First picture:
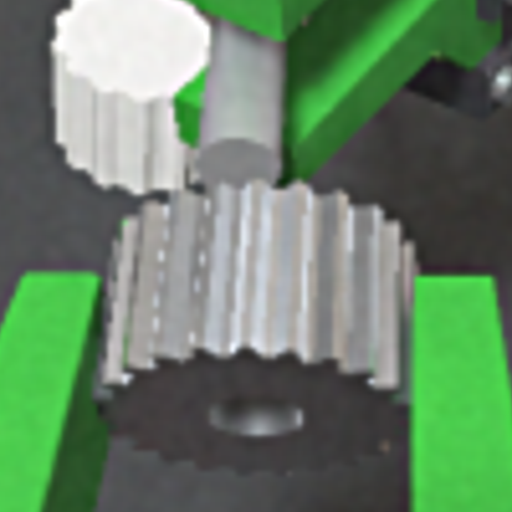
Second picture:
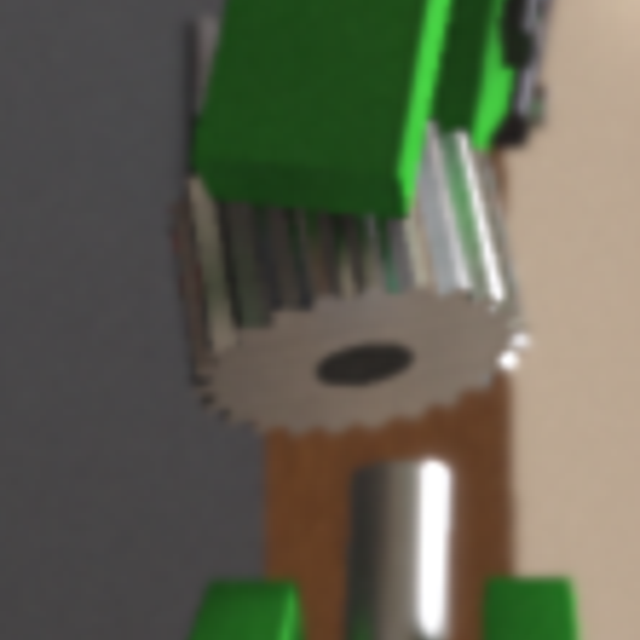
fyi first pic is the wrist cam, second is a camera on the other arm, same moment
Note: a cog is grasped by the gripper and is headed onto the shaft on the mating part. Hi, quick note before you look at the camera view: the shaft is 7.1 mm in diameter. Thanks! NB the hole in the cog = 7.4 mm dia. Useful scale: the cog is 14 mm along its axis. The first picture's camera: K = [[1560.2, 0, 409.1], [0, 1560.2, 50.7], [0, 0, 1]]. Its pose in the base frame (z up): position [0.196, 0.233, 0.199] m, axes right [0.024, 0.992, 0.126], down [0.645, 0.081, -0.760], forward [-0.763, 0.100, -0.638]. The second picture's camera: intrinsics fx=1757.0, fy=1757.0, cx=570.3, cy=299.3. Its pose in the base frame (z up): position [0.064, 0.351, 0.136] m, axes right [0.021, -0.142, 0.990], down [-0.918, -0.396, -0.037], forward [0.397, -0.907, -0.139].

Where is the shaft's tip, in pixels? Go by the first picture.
(237, 168)

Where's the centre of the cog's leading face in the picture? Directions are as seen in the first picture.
(265, 258)

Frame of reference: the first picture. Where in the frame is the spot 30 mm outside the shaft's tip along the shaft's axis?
(211, 479)

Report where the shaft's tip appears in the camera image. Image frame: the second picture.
(400, 476)

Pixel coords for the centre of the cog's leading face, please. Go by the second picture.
(364, 365)

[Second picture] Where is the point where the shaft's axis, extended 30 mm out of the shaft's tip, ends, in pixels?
(413, 112)

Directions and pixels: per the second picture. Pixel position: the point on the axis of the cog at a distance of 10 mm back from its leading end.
(341, 245)

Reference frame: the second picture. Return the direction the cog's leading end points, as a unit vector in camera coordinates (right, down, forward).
[0.21, 0.88, -0.42]

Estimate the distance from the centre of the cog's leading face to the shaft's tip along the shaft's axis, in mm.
7.6 mm

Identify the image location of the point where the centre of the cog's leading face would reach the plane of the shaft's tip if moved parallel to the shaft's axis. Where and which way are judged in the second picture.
(359, 465)

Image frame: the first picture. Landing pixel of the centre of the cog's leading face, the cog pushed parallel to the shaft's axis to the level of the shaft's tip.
(269, 189)

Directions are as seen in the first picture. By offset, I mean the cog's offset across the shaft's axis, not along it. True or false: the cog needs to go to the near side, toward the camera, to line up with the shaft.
True

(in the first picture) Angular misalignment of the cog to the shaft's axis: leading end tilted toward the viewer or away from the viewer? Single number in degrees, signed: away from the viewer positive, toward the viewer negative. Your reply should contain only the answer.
-12

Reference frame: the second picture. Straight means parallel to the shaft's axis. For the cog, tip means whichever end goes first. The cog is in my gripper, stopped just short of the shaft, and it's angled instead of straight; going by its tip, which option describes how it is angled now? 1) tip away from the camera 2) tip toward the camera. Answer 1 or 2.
2

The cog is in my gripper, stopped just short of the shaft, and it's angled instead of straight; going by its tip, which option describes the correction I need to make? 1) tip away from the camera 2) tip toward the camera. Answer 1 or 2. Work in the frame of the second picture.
1

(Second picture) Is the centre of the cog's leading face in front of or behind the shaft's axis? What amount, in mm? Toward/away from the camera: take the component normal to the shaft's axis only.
In front, 2.2 mm
